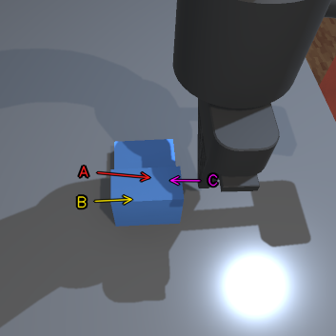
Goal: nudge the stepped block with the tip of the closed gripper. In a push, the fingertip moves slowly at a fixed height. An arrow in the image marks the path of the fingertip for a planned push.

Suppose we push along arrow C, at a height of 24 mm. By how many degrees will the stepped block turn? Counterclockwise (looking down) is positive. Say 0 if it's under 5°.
0
